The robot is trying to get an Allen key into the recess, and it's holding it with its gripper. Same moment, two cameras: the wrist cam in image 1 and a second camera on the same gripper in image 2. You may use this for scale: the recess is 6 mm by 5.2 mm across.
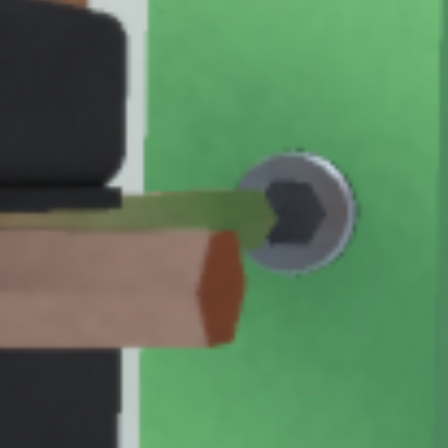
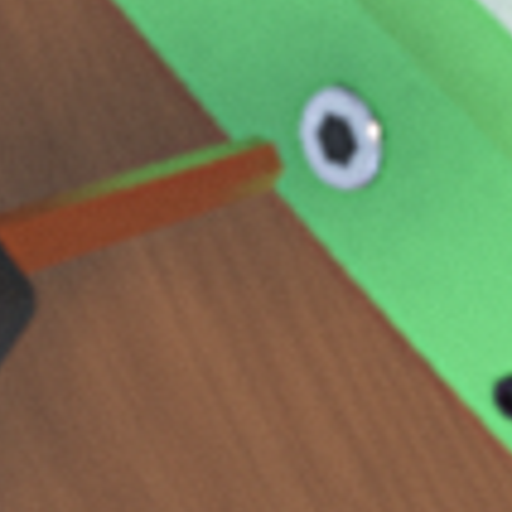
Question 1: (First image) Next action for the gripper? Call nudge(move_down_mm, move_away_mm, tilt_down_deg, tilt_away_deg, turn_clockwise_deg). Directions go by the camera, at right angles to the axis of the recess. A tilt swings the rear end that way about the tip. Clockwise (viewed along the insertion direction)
nudge(0.0, -0.2, 0, 0, 0)
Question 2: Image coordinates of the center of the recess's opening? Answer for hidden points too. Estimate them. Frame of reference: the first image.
(289, 213)
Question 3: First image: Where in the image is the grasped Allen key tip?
(244, 218)
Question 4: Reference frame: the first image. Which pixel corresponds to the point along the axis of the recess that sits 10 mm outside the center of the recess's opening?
(244, 218)
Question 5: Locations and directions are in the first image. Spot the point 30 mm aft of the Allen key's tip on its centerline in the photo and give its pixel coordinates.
(58, 237)
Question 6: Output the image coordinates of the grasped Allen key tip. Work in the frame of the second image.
(266, 161)
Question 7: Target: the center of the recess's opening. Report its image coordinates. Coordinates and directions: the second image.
(336, 140)
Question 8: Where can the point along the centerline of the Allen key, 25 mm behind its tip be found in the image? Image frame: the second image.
(47, 232)
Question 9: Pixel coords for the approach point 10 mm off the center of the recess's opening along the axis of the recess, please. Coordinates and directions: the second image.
(262, 163)
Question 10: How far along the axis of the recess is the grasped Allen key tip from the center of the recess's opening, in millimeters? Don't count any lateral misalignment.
9.5 mm
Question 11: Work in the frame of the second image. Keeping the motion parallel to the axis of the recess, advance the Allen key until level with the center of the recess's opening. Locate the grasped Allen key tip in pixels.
(337, 138)
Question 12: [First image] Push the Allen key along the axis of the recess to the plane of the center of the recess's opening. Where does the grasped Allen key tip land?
(287, 213)
